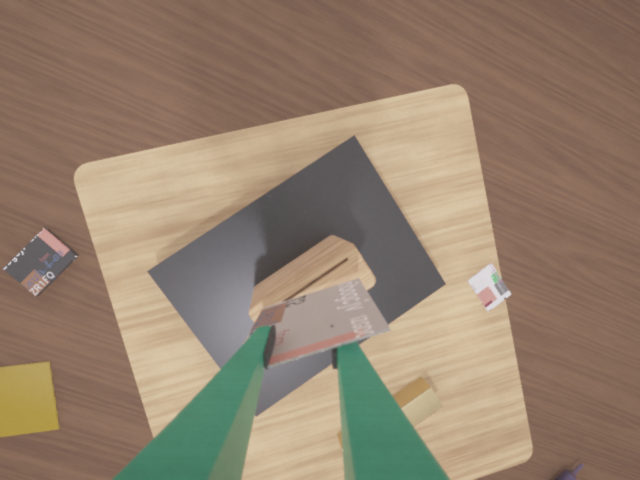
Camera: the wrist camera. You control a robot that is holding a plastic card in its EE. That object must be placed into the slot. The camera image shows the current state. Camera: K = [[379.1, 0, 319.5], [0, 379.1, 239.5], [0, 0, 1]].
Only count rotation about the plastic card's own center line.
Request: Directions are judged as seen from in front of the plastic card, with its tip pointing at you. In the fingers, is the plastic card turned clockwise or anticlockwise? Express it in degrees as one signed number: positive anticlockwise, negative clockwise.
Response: -17
